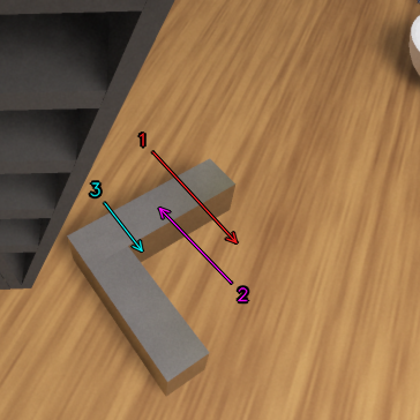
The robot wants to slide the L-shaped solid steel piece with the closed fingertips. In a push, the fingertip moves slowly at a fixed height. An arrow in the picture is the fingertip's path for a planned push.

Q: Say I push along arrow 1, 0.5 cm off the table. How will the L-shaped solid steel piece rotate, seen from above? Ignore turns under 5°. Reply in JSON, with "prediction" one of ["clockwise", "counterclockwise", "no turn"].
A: {"prediction": "clockwise"}
